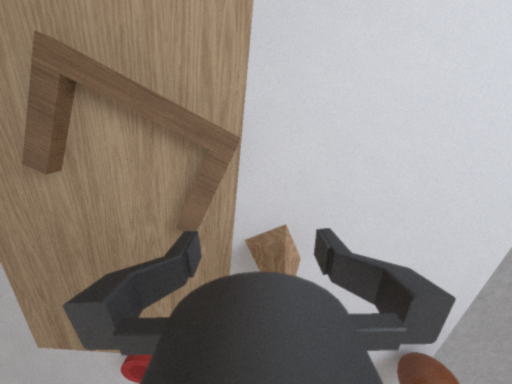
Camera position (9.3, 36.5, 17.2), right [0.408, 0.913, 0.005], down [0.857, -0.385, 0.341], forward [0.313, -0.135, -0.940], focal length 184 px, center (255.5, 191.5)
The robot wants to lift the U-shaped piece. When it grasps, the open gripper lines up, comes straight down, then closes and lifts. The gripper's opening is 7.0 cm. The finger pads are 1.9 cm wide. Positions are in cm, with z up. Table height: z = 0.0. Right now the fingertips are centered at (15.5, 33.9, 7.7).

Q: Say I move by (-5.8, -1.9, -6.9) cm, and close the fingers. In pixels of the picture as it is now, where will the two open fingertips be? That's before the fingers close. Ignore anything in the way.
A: (170, 153) and (249, 152)

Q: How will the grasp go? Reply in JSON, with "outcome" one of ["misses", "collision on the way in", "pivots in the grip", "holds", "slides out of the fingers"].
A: {"outcome": "holds"}

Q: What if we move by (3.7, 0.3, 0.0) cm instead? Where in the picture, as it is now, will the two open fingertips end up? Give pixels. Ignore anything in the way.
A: (231, 284) and (335, 282)

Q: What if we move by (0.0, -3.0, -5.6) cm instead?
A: (189, 218) and (265, 216)

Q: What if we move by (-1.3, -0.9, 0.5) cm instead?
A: (172, 238) and (294, 235)

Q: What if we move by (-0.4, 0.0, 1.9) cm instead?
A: (186, 260) and (323, 257)

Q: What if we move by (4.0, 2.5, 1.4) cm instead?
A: (263, 295) and (382, 293)

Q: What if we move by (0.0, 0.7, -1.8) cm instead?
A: (215, 225) and (316, 223)

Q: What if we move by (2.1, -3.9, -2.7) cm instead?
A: (180, 260) and (266, 258)

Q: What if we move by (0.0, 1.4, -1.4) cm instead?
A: (224, 224) and (329, 222)
